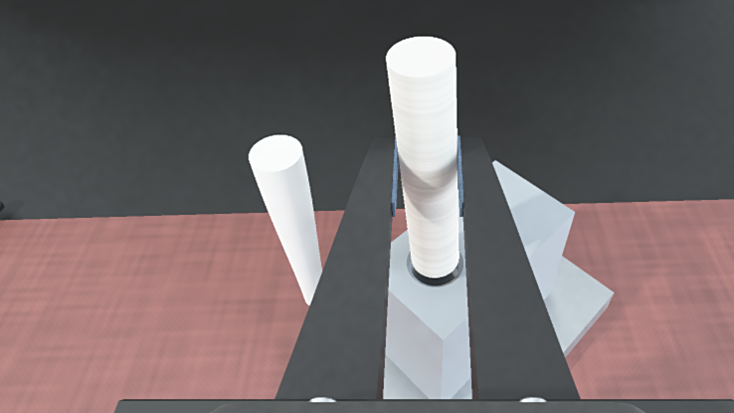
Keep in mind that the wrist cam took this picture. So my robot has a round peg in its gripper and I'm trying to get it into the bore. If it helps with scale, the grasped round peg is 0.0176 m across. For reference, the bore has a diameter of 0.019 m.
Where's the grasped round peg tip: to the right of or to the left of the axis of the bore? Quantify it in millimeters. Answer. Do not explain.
0.0 mm
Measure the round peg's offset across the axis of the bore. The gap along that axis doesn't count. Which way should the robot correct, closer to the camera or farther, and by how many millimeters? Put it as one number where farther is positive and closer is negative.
+1.9 mm
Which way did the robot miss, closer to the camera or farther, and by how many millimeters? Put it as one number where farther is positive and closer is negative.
-1.9 mm
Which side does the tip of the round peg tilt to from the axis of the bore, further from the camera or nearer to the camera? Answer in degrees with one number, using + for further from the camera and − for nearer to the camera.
0.5
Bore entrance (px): (435, 262)
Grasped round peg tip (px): (435, 256)
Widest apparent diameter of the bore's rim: 50 px
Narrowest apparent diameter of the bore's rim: 42 px
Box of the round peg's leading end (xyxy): [411, 237, 458, 277]
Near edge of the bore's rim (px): (434, 283)
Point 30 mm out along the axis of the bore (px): (435, 212)
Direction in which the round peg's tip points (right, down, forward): [0.05, 0.70, 0.71]
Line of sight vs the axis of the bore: 34.0°
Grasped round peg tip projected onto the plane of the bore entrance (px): (434, 266)
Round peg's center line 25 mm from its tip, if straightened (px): (435, 214)
